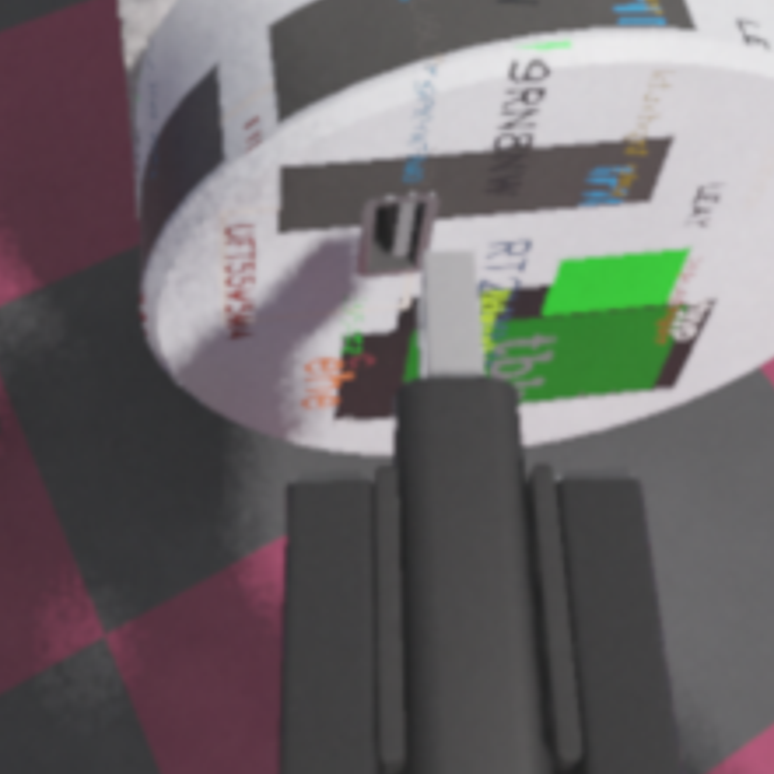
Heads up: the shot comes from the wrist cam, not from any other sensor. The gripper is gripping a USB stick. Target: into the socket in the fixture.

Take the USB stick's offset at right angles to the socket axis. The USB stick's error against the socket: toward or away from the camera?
Toward
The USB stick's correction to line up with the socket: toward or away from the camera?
Away
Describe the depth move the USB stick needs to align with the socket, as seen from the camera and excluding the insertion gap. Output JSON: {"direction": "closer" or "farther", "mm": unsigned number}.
{"direction": "farther", "mm": 10.6}
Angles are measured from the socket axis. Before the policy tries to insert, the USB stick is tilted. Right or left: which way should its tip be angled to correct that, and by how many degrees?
Left, 7 degrees
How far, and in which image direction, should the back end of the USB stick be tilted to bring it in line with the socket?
7° to the right
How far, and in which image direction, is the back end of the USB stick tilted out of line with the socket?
7° to the left
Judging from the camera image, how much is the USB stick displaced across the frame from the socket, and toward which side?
3.8 mm toward the right
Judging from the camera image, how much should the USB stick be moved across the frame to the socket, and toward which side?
3.8 mm toward the left
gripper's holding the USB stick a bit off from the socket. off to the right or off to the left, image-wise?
to the right
